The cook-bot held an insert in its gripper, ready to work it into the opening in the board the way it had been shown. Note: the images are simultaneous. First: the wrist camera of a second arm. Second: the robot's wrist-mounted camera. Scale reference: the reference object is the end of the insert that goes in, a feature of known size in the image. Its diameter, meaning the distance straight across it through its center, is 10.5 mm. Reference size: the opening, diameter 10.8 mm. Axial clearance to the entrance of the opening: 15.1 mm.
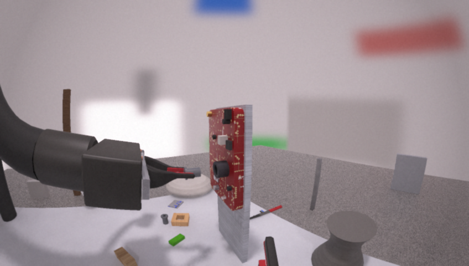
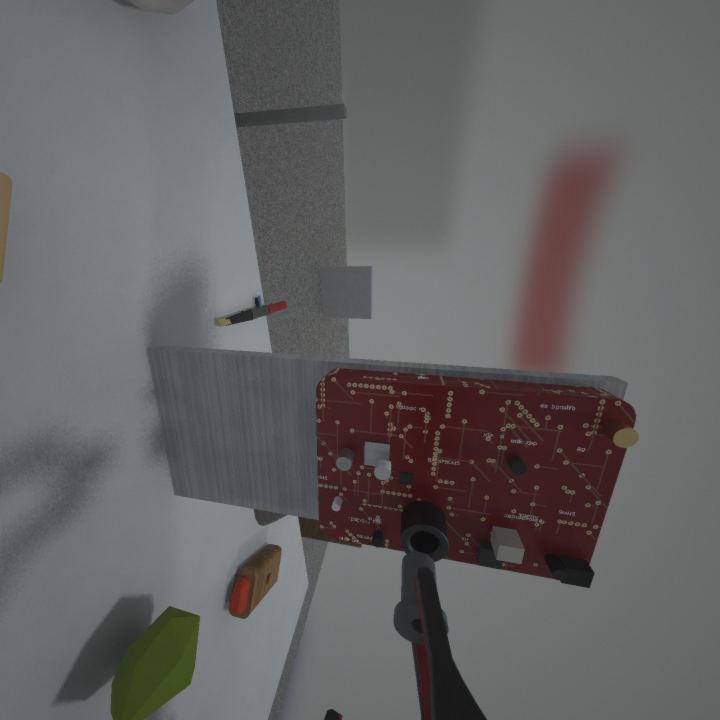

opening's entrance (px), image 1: (215,169)
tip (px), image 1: (199,172)
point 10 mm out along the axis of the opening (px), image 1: (206,170)
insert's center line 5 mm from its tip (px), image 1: (195,172)
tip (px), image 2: (418,564)
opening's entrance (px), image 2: (424,544)
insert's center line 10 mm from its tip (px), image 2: (419,598)
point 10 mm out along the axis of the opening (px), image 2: (425,570)
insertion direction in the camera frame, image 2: [0.18, -0.26, 0.95]
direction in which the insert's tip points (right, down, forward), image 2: [0.17, -0.26, 0.95]
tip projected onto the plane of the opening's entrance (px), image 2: (417,525)
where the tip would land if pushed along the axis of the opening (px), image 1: (212,170)

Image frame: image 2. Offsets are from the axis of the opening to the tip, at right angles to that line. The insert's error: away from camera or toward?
Toward the camera.

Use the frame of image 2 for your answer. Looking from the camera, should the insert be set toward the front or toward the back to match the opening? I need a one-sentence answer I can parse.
It should be set toward the back.

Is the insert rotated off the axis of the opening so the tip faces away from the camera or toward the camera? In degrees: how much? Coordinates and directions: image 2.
0°

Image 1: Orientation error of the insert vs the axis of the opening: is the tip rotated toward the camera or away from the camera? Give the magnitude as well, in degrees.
0°
